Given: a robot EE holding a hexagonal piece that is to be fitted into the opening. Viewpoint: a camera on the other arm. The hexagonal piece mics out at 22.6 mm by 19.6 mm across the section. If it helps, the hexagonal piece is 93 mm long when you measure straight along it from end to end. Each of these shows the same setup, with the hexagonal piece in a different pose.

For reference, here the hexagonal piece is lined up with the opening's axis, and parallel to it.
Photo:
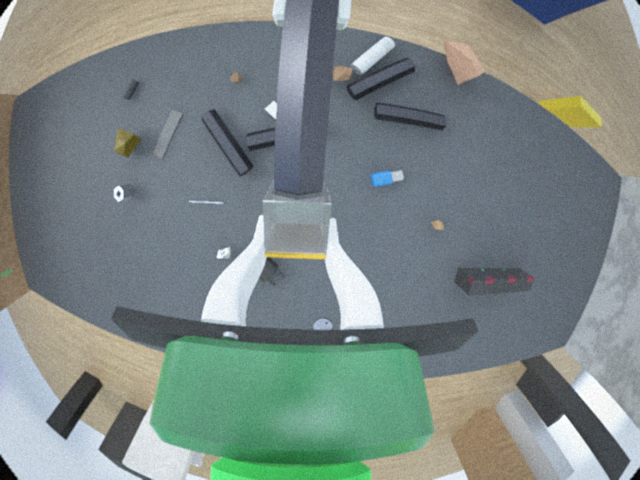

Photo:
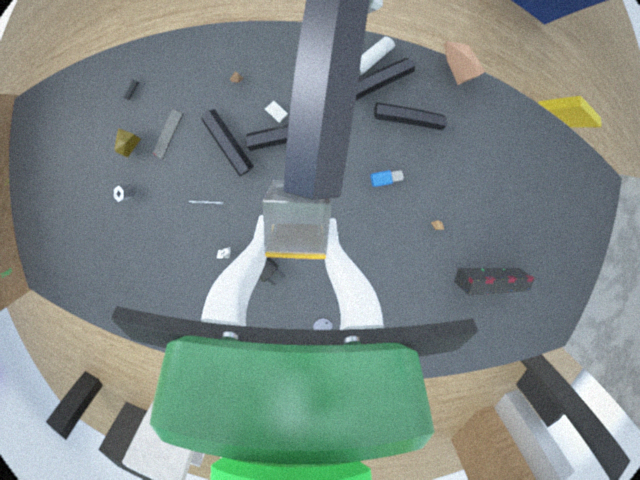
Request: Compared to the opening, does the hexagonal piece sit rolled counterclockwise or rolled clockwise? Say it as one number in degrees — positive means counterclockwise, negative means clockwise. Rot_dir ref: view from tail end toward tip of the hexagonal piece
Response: 0

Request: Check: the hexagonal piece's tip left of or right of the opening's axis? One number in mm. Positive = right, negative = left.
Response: +5

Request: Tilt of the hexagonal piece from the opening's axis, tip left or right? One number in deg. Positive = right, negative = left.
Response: -3

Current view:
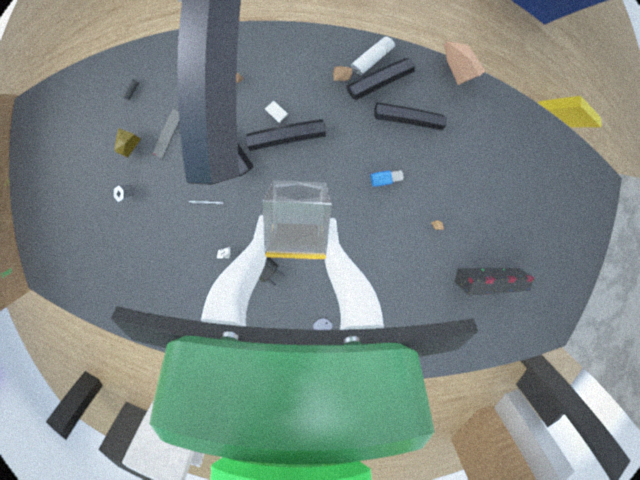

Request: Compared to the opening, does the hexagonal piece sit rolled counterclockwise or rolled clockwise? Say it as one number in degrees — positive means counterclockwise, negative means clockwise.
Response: +18

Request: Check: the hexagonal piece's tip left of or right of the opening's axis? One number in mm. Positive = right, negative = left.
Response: -34

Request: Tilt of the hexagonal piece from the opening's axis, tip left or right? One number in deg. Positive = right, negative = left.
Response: +2

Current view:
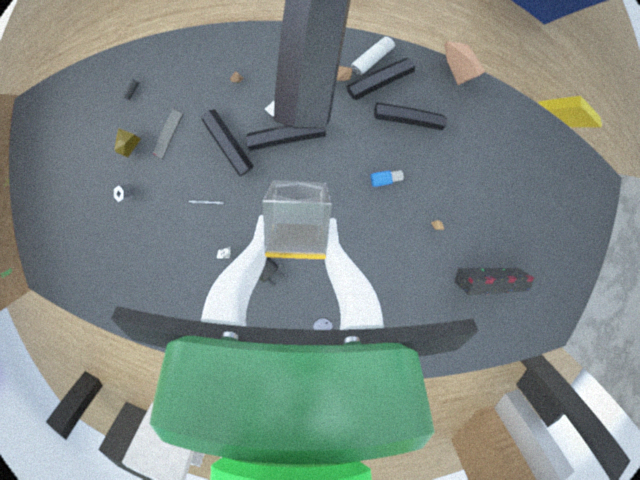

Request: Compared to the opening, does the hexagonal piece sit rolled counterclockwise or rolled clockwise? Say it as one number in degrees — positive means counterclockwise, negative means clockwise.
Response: -11

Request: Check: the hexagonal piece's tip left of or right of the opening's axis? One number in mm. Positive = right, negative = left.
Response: 0

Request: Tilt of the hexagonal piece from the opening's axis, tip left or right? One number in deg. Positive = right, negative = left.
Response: -2

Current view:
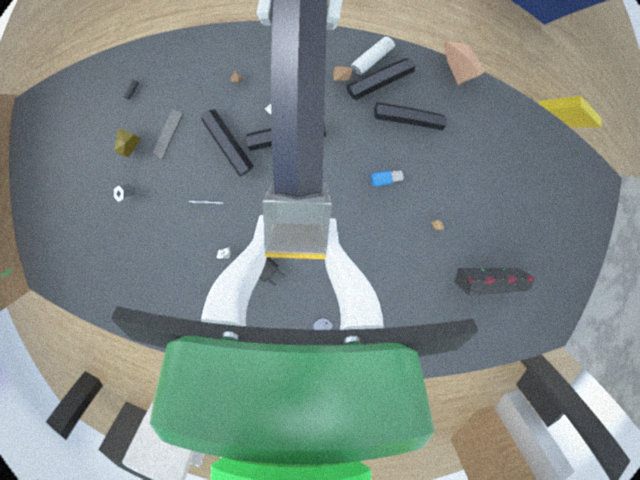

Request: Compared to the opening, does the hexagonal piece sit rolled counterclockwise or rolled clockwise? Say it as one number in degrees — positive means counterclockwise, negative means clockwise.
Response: +1

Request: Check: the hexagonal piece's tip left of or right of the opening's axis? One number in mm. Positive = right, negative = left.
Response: 0

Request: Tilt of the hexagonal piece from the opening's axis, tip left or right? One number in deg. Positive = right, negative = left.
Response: +3

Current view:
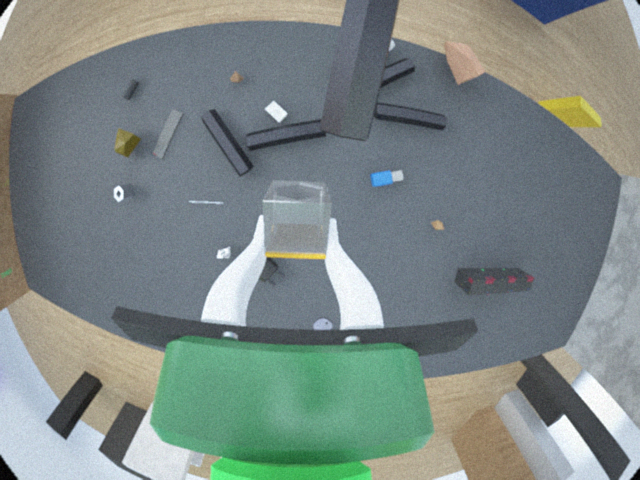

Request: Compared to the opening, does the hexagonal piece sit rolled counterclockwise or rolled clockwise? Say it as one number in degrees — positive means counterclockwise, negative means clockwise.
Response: -18

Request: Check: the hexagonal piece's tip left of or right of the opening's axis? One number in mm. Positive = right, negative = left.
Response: +18

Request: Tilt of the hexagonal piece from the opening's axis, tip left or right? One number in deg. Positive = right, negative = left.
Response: -6

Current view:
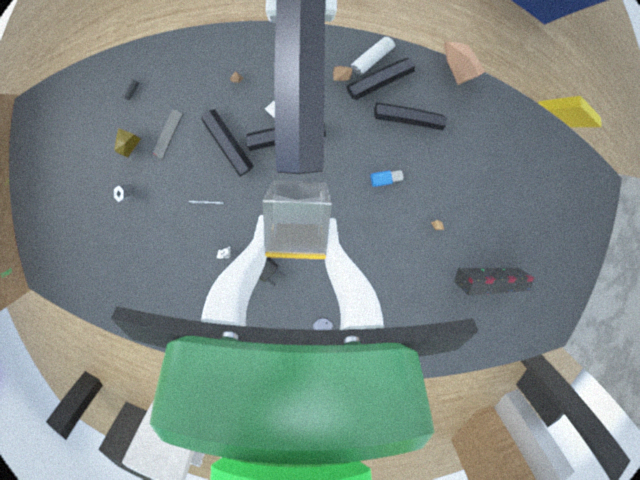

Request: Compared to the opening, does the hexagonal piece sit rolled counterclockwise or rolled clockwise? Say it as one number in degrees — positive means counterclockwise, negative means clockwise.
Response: 0

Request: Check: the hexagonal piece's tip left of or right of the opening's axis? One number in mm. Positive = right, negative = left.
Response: 0

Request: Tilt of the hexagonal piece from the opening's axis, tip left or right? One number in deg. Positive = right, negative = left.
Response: +4

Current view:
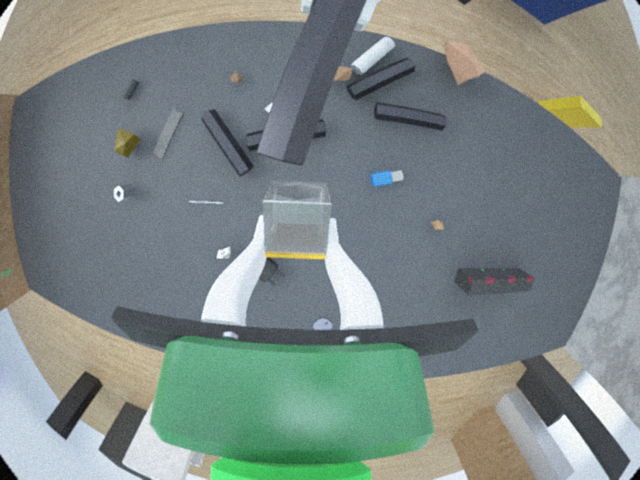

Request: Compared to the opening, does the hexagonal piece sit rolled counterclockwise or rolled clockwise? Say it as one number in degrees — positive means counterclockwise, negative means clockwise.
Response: +11

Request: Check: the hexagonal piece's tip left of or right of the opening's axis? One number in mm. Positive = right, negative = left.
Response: -9

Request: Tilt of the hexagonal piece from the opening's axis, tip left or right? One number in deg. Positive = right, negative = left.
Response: -15
